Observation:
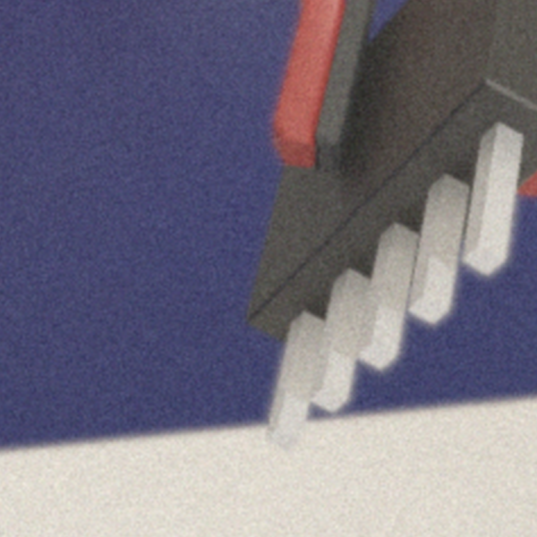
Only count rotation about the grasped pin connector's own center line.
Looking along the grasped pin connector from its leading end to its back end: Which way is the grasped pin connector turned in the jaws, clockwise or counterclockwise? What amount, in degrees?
Clockwise, 30.2°
